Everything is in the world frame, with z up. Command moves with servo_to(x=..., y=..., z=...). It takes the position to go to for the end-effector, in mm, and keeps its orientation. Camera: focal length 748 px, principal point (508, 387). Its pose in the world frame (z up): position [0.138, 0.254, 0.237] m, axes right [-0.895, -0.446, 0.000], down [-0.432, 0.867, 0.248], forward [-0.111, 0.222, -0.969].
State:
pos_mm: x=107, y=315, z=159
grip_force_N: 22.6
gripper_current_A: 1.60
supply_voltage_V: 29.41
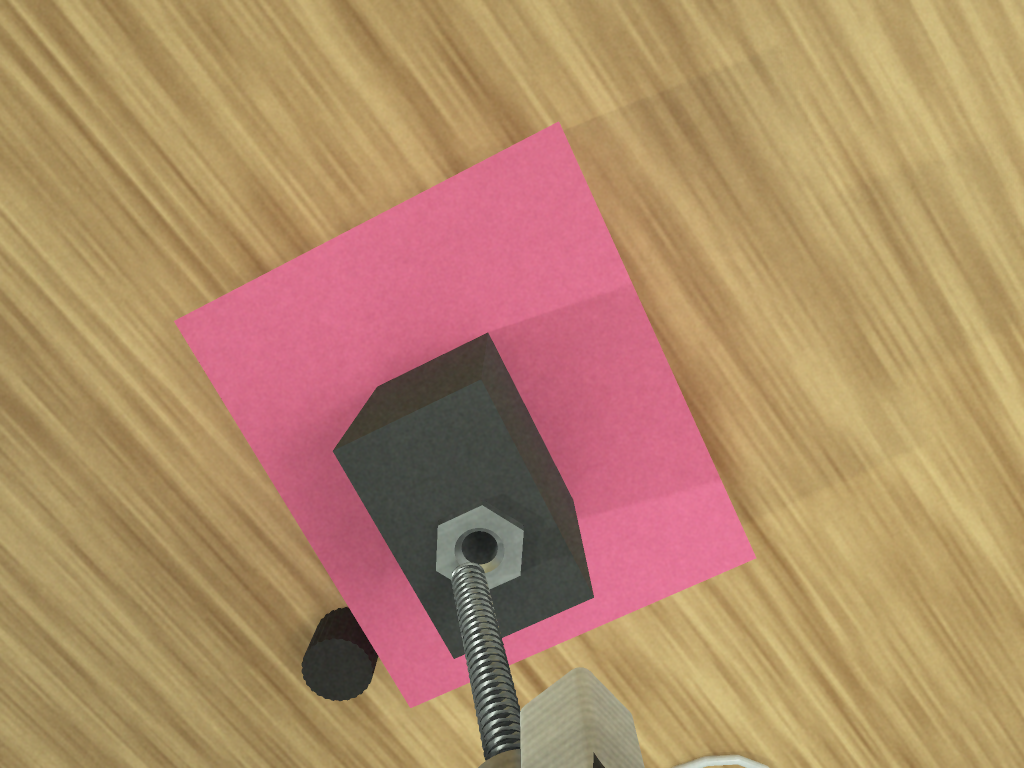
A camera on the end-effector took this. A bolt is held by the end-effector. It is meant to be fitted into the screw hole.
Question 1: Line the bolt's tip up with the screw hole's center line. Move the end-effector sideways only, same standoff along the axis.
servo_to(x=107, y=311, z=159)
